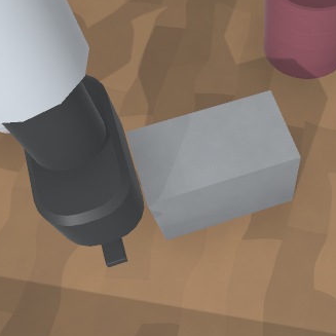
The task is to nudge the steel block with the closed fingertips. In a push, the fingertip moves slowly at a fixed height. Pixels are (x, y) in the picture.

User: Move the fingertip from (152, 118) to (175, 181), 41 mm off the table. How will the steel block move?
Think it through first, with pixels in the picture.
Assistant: In the picture, it goes mostly down.
The center of mass is at (216, 168).
The push's line passes left of the center of mass.
Pushing down, left of the center of mass, turns it counterclockwise.
Answer: It slides, and turns counterclockwise by about 35° (seen from above).
